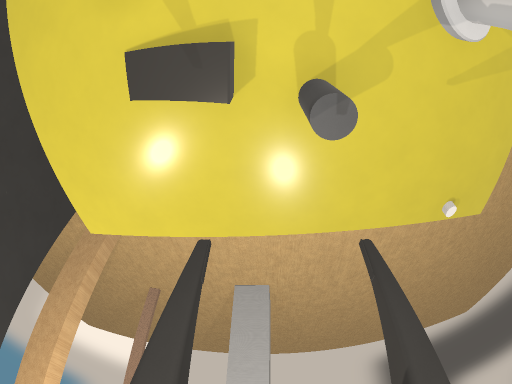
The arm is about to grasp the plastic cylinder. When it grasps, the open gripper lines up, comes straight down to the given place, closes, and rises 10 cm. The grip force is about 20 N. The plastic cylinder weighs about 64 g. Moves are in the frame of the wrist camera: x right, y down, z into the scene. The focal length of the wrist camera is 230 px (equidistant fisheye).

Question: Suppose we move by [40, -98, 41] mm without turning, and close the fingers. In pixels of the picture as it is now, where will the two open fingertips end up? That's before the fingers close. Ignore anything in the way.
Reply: [272, 105] and [376, 113]

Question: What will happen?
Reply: It's held firmly, and lifts cleanly.
